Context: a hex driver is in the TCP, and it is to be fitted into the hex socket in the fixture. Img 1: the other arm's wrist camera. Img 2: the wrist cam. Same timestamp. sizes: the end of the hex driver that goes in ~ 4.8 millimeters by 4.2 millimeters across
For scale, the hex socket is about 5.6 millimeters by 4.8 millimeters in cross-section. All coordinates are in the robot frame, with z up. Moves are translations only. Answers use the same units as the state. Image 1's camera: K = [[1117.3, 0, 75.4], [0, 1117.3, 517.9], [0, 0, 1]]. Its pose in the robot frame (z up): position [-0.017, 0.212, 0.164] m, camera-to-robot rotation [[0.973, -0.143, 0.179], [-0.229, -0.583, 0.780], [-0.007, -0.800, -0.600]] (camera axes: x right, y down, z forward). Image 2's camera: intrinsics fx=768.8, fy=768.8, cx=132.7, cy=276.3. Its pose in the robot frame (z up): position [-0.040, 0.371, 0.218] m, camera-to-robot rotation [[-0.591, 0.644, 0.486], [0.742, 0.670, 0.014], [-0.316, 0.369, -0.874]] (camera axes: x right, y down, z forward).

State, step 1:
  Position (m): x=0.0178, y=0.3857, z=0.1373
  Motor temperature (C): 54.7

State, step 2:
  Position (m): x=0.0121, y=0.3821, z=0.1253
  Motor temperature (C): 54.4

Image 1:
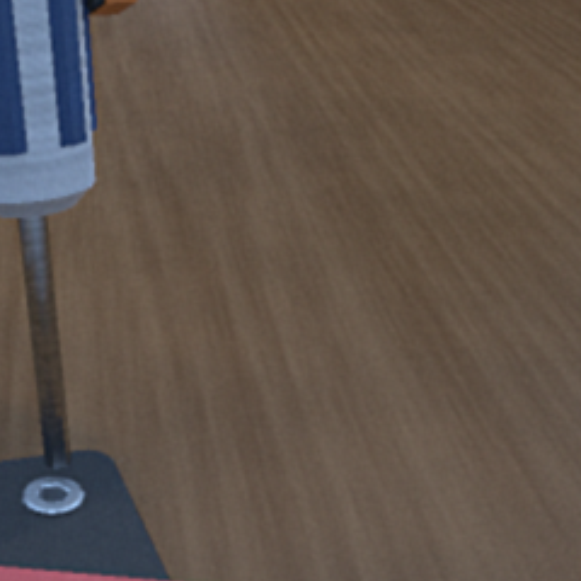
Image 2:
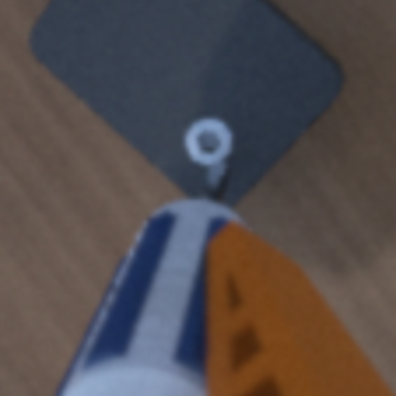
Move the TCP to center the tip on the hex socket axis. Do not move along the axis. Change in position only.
x=-0.0023, y=-0.0059, z=0.0000
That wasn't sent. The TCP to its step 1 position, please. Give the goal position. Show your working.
Now at x=0.0121, y=0.3821, z=0.1253
Move by x=0.0057, y=0.0036, z=0.0120
x: 0.0121 + 0.0057 = 0.0178
y: 0.3821 + 0.0036 = 0.3857
z: 0.1253 + 0.0120 = 0.1373
Answer: x=0.0178, y=0.3857, z=0.1373
